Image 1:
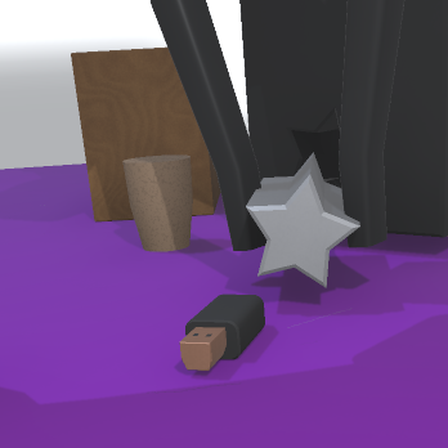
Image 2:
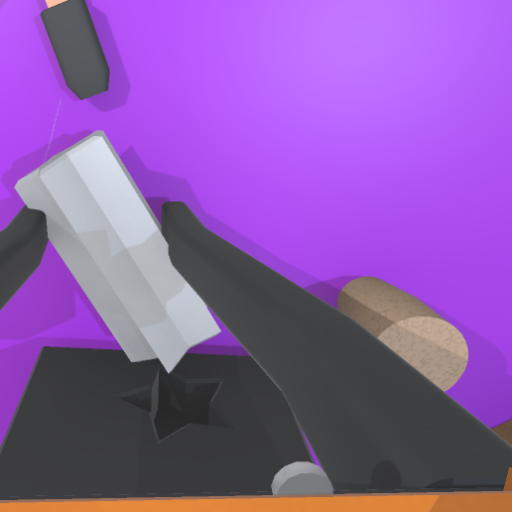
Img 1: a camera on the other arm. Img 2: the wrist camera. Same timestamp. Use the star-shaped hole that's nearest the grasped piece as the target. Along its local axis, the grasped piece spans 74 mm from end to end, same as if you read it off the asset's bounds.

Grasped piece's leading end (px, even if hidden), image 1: (305, 199)
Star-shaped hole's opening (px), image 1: (323, 158)
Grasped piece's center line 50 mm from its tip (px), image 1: (302, 221)
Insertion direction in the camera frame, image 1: [0.56, -0.32, 0.76]
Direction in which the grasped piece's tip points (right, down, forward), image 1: [0.04, -0.34, 0.94]
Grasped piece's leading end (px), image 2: (178, 339)
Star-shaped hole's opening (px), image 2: (177, 398)
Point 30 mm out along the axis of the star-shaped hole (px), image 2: (180, 314)
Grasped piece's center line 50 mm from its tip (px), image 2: (101, 218)
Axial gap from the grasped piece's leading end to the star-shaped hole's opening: 13 mm
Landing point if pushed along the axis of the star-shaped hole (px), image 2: (177, 373)
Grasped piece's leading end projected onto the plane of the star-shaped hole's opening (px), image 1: (323, 194)
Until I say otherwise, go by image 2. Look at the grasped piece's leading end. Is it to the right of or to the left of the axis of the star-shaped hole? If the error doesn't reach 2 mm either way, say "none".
none
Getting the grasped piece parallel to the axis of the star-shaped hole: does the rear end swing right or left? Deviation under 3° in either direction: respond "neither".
Right
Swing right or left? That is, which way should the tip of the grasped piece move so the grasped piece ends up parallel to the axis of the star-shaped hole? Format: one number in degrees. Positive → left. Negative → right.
+31
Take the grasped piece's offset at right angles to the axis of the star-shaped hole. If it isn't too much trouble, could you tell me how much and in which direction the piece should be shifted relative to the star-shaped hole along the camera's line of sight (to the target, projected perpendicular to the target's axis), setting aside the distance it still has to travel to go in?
14 mm toward the camera
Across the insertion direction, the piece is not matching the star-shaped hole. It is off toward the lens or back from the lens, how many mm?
Back from the lens, 14 mm.
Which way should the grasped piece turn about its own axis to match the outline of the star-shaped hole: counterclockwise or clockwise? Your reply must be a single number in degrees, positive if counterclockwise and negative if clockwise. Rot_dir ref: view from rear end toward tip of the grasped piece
-6
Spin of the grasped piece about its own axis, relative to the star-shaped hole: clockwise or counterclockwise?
Counterclockwise
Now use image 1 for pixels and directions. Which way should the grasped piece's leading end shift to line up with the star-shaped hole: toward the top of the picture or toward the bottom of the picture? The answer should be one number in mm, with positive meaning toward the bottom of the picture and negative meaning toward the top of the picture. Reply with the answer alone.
-13
